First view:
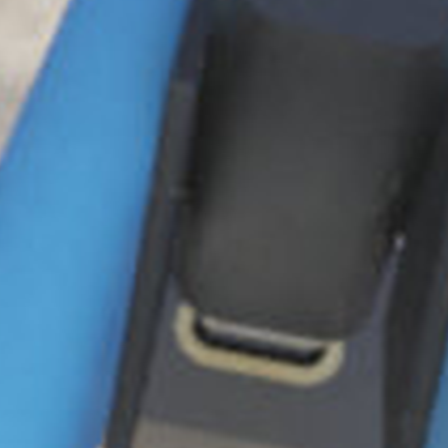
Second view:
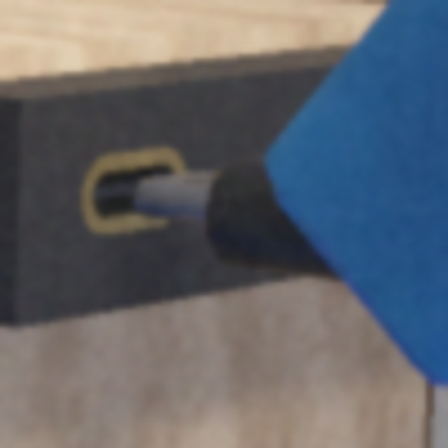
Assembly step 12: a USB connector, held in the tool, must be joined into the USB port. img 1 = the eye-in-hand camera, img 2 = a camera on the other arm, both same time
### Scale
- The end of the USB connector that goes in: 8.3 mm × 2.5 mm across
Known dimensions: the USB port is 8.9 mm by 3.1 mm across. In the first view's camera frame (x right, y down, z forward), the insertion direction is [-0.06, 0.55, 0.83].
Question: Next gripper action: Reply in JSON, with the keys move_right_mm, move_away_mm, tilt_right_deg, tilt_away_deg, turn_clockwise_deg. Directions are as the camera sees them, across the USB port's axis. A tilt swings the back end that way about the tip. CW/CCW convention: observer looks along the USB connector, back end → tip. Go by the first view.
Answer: {"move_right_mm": 0.0, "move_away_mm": 0.1, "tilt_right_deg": 0, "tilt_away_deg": 0, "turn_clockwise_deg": 0}

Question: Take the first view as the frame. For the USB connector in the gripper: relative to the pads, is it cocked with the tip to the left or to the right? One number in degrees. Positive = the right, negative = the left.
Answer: 0
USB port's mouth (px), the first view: [259, 335]
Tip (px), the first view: [263, 321]
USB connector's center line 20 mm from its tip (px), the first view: [297, 191]
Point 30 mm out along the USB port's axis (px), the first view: [312, 135]
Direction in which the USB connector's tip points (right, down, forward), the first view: [-0.06, 0.55, 0.83]
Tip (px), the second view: [172, 193]
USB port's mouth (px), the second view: [134, 190]
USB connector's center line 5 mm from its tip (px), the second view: [234, 202]
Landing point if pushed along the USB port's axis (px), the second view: [134, 188]
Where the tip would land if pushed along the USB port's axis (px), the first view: [258, 337]
